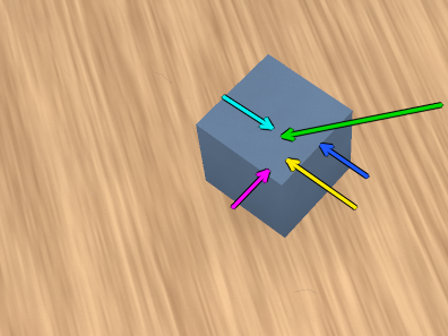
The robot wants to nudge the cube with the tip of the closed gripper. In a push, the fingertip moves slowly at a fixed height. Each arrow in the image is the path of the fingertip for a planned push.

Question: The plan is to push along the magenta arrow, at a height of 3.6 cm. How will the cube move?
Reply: It slides, and turns counterclockwise by about 10° (seen from above).
